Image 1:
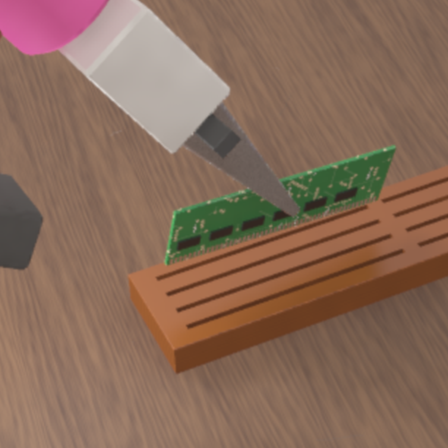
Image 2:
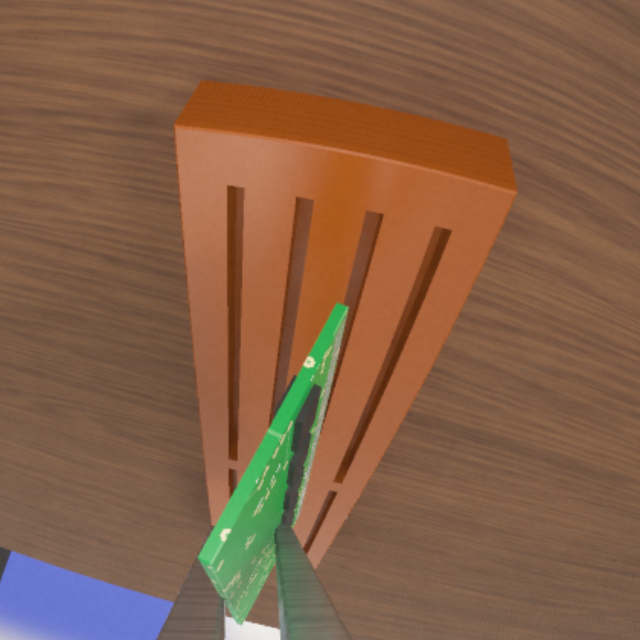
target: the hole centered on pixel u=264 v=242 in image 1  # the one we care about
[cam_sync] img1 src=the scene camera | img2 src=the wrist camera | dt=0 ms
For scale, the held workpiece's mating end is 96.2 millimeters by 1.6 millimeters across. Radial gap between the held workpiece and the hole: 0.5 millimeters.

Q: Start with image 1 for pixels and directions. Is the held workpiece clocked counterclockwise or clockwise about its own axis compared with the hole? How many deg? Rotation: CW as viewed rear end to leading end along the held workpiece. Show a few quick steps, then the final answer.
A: Across its leading end, its midline runs from [171, 263] to [371, 201]
Matched to the hole, that would run from [169, 261] to [372, 202]
So it's rolled about 1° counterclockwise
Answer: 1° counterclockwise
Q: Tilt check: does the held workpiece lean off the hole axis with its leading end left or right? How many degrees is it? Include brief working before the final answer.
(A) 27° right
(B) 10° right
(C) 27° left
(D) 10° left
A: Leading end at [273, 231]
30 mm back along its center line: [286, 185]
If it were straight, that would be at [272, 174]
The difference has a component of 13.4 px right
At about 2.58 px/mm, that's 13.4 / 2.58 = 5.2 mm
Its rear end leans asin(5.2 / 30) = 10° that way, so its leading end points left
Answer: D
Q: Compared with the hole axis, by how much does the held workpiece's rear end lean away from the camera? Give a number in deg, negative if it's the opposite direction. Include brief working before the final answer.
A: Leading end at [273, 231]
30 mm back along its center line: [286, 185]
If it were straight, that would be at [272, 174]
The difference has a component of 9.7 px closer to the camera
At about 1.66 px/mm, that's 9.7 / 1.66 = 5.8 mm
Its rear end leans asin(5.8 / 30) = 11° that way, so its leading end points farther from the camera
Answer: -11
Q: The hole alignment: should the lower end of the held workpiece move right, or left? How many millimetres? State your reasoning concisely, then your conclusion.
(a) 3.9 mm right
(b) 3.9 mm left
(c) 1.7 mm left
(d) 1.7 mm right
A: Leading end at [273, 231], hole at [264, 242]
Gap along the axis ≈ 15.4 mm
Pushed straight in, it lands at [274, 259]
Its miss has a component of 9.4 px right
Scale that way ≈ 2.43 px/mm
Offset = 9.4 / 2.43 = 3.9 mm
Answer: b
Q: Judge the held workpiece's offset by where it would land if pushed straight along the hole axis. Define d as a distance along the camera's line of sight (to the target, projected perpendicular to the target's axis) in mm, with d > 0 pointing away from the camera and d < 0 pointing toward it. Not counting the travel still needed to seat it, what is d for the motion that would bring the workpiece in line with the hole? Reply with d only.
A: 10.5
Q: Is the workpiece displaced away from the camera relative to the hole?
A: No
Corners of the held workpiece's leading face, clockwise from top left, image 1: [170, 261], [370, 199], [372, 202], [171, 264]
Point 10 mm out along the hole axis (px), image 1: [263, 224]
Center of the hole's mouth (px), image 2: [375, 397]
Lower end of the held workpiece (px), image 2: [312, 449]
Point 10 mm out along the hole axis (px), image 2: [369, 439]
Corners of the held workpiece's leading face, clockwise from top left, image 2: [335, 313], [346, 317], [300, 511], [295, 509]
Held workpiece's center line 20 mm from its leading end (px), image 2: [266, 538]
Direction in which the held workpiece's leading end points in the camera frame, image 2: [0.46, -0.80, 0.37]
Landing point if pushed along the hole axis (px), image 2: [324, 384]
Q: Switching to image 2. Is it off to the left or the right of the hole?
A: left
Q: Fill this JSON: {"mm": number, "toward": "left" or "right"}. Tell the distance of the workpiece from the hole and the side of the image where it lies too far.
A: {"mm": 11.0, "toward": "left"}
